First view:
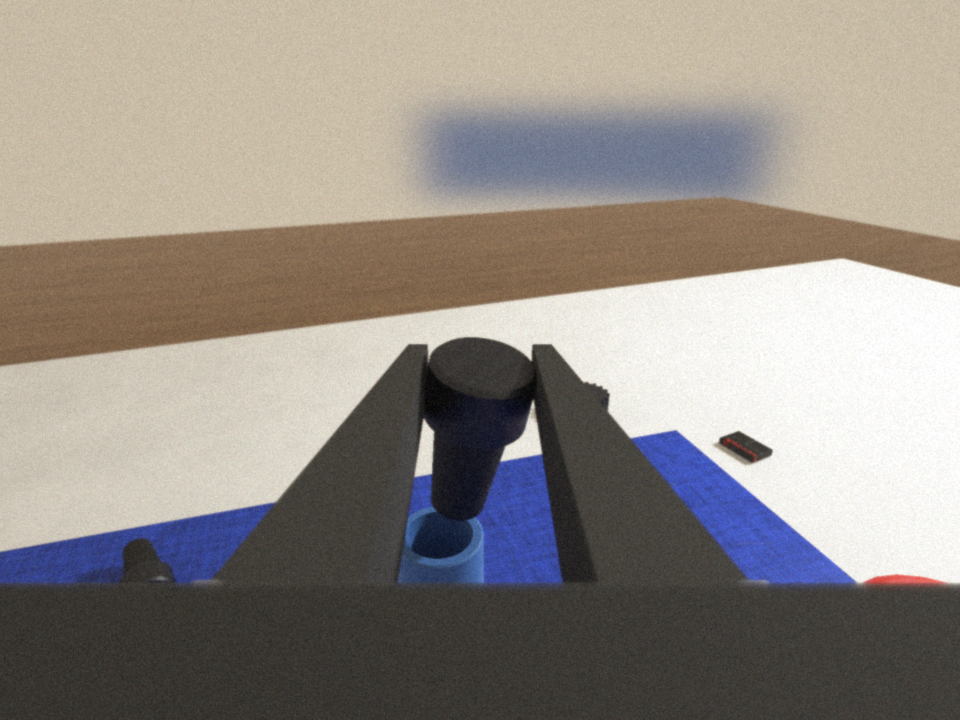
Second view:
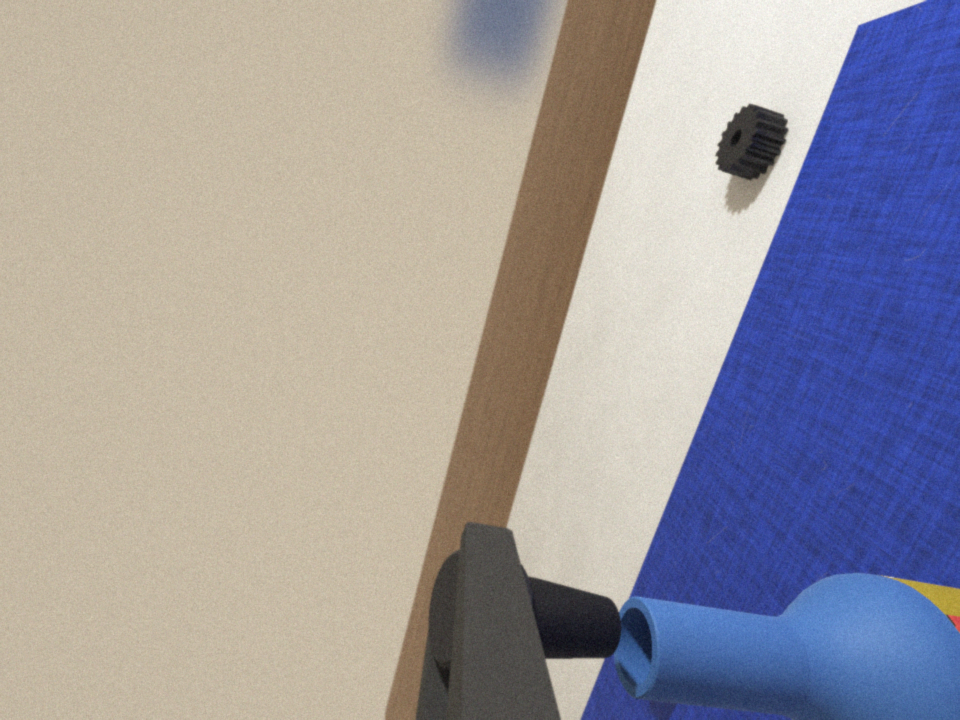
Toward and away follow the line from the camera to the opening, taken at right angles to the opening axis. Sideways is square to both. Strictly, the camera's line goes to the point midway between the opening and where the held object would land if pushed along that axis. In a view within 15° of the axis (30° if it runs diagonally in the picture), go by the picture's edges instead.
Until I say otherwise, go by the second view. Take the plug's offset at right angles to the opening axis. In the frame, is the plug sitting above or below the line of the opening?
Above
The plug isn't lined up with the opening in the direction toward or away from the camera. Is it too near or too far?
Too near
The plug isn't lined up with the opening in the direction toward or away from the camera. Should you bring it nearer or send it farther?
Farther
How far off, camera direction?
3.2 mm too close to the camera.
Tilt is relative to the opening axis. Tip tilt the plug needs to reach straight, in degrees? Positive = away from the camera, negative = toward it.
-11.4°
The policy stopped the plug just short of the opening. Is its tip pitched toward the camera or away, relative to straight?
Its tip is pitched away from the camera.
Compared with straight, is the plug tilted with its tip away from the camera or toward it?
It's tilted with its tip away from the camera.
